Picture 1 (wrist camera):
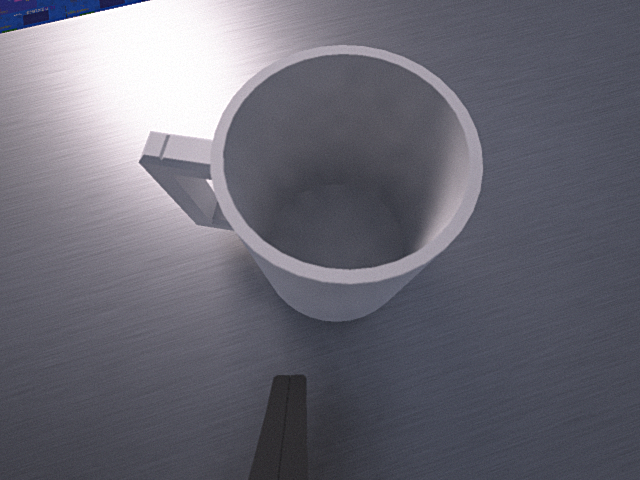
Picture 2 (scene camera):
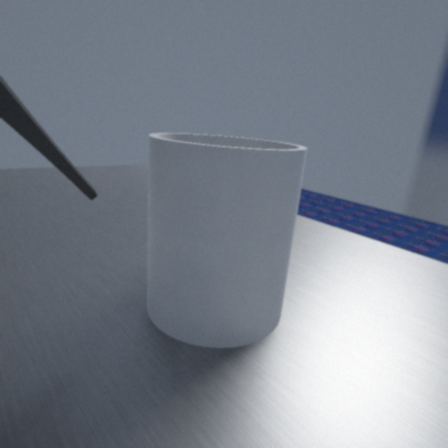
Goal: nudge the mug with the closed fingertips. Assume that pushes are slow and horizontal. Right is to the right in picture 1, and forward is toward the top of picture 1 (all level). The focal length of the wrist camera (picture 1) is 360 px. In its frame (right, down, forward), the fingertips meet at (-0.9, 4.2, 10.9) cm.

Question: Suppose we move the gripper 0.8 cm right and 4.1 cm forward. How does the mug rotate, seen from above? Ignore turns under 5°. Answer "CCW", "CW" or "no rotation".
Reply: no rotation

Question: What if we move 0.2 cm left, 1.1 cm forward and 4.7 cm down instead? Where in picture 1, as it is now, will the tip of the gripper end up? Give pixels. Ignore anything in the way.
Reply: (296, 345)

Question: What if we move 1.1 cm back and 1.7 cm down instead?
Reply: (294, 411)

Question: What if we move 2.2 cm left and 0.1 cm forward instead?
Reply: (217, 375)

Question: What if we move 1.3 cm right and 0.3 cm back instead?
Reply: (333, 389)

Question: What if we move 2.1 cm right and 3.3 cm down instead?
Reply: (352, 374)

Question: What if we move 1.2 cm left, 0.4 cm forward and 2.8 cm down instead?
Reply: (265, 364)

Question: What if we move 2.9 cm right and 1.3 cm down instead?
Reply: (381, 377)

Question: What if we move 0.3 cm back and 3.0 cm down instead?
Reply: (295, 382)
